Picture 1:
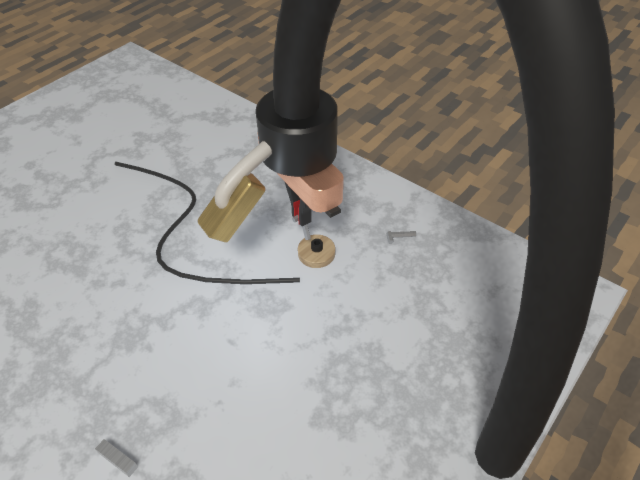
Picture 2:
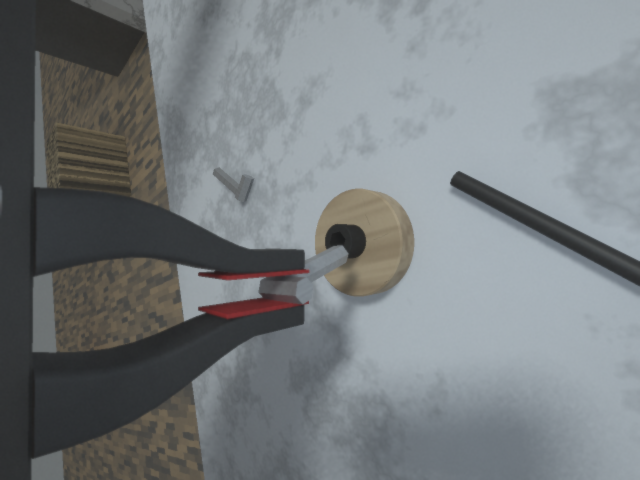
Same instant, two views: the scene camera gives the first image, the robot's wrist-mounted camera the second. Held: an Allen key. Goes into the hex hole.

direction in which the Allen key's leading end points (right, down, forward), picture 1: [0.20, 0.79, 0.57]
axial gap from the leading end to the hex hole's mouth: 8.8 mm
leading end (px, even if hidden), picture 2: (340, 253)
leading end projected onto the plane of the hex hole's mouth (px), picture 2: (356, 253)
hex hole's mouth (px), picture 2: (337, 241)
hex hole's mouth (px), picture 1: (316, 242)
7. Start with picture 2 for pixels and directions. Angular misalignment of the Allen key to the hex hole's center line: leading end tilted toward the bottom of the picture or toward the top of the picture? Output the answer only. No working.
up
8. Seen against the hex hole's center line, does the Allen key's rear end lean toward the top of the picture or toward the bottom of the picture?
down
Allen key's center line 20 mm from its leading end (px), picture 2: (302, 274)
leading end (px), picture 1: (308, 238)
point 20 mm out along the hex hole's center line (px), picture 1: (316, 230)
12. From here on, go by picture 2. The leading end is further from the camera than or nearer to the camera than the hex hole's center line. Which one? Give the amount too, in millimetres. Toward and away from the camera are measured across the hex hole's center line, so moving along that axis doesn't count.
nearer, 8.7 mm
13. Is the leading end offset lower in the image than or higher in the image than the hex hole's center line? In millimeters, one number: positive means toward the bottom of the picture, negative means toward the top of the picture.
4.4
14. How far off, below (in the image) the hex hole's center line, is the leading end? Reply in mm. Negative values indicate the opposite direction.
4.4
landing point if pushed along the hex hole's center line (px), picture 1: (308, 243)
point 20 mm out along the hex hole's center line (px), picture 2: (299, 241)
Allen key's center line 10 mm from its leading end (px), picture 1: (306, 231)
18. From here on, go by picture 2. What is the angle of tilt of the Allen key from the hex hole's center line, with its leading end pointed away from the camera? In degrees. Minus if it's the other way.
2
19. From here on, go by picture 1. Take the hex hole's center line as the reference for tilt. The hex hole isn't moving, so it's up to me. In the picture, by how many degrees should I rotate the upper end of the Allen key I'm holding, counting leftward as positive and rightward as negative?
-11°
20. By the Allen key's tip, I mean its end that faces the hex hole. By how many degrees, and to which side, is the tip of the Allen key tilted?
11° to the right
